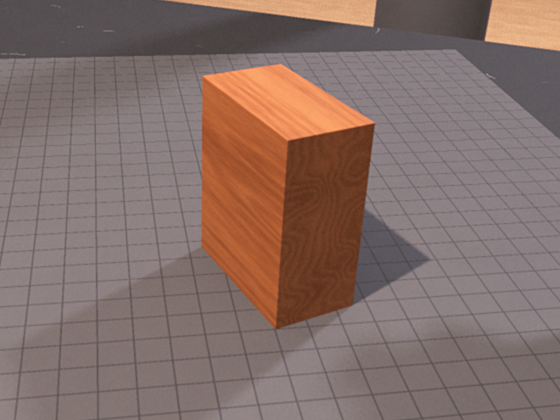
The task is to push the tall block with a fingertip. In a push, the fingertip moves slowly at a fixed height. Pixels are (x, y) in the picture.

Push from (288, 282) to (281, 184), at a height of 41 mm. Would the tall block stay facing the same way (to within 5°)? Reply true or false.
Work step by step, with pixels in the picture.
In the picture, it goes mostly up.
The center of mass is at (278, 191). Projected to the push's height, it's at (279, 167).
The push's line passes through the center of mass.
Pushing up, through the center of mass, slides it with almost no turn.
Answer: true
